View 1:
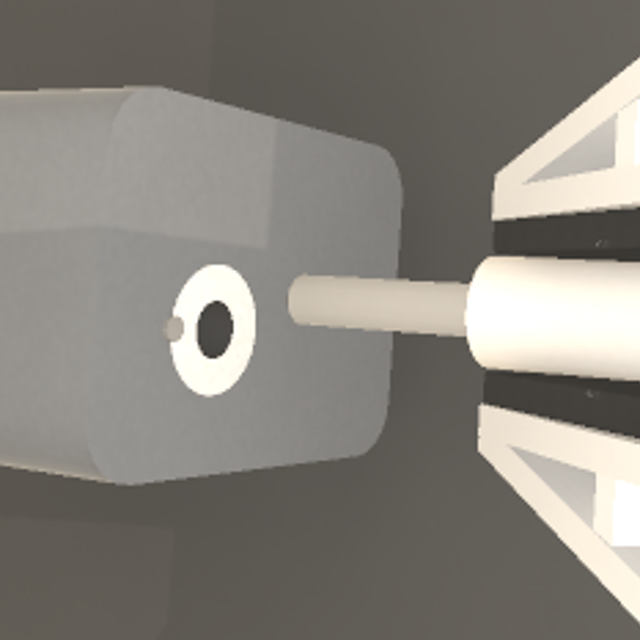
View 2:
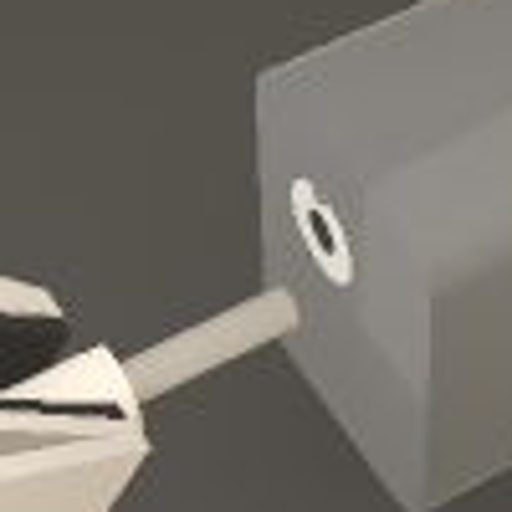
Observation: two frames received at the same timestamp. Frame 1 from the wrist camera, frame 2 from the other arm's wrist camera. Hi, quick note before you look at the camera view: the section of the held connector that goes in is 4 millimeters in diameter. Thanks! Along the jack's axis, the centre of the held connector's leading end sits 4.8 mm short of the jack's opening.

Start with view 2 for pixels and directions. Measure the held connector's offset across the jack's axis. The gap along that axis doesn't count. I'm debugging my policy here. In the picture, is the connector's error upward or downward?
Downward

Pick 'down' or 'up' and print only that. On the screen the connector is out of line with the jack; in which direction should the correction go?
up

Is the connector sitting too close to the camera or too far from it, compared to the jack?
Too far

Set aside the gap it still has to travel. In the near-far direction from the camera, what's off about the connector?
It's too far from the camera.

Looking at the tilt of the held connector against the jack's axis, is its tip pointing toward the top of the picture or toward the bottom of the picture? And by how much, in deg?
0°
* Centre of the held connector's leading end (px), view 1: x=296, y=299
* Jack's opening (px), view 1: x=214, y=329
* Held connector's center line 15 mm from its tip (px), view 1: x=457, y=309
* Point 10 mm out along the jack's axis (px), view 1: x=316, y=338
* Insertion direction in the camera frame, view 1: [-0.88, -0.03, 0.47]
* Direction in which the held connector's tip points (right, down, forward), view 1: [-0.88, -0.03, 0.47]
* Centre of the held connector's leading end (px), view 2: x=293, y=303
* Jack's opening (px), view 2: x=321, y=231
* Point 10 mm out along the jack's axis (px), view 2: x=226, y=277
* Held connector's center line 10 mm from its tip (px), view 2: x=198, y=350
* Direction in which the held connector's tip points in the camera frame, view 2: [0.83, -0.41, 0.38]
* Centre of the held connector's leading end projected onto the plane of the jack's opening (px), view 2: x=338, y=282
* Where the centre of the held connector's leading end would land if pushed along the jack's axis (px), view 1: x=250, y=296

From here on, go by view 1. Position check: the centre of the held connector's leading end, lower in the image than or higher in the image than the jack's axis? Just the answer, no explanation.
Higher

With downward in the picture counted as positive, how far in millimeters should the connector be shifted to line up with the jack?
+3.0 mm

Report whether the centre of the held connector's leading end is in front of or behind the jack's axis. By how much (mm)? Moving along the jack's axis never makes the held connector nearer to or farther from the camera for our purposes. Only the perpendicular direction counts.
Behind, 4.2 mm

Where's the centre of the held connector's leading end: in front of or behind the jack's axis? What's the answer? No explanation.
Behind
